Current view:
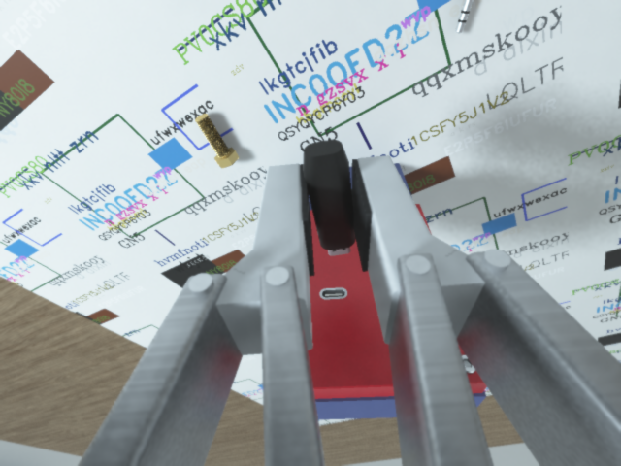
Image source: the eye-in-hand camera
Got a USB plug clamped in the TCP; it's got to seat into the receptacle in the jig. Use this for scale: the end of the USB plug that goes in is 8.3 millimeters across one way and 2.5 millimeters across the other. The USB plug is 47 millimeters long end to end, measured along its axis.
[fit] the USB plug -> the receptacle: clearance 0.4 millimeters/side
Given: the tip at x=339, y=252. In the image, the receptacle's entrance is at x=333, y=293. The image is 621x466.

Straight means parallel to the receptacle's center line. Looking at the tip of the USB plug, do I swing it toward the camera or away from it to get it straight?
Toward

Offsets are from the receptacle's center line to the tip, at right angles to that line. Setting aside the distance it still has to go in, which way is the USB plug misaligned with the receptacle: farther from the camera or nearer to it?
Farther

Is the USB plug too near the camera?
No

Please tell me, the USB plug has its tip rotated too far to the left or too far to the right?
Too far to the right.

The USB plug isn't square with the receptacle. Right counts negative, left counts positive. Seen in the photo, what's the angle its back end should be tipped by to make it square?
-5°
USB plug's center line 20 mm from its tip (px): x=334, y=217
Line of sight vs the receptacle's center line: 35 deg
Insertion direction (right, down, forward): [0.08, 0.71, 0.70]
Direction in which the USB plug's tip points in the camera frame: [0.16, 0.61, 0.77]
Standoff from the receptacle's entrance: 15.8 mm
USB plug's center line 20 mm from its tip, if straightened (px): x=338, y=211
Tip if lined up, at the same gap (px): x=332, y=267
